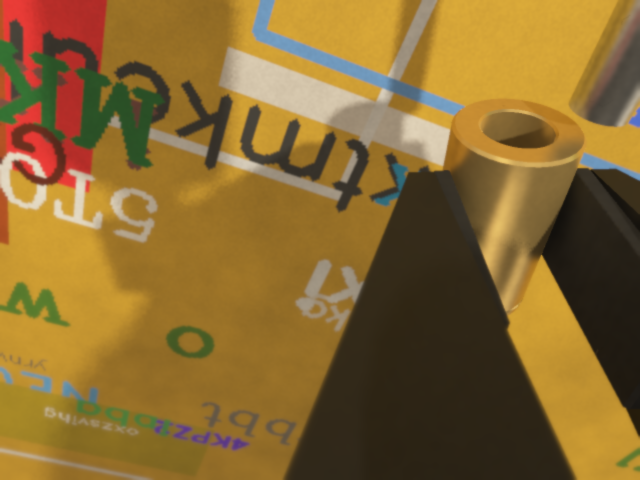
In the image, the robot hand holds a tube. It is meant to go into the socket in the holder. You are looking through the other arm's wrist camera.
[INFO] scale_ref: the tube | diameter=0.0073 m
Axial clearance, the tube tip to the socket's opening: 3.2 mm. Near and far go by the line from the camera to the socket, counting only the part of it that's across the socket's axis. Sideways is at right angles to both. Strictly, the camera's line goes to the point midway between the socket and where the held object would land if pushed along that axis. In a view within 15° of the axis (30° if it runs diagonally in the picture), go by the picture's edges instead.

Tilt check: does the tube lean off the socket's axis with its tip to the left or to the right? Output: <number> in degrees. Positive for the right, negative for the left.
-6

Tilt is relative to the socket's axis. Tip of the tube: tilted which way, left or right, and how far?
6° to the left

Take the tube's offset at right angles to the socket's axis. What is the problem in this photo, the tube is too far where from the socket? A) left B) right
B

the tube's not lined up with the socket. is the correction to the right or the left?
to the left

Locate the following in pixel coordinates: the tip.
[598, 110]

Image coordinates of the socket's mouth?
[518, 127]

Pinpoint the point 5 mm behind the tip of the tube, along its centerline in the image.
[619, 72]

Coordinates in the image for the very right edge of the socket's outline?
[556, 136]

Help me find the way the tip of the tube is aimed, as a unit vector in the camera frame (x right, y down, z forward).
[-0.09, 0.71, 0.70]

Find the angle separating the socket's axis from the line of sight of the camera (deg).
62

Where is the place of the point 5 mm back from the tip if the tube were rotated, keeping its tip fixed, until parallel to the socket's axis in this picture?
[614, 72]

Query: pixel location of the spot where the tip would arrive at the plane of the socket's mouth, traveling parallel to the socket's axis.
[589, 133]
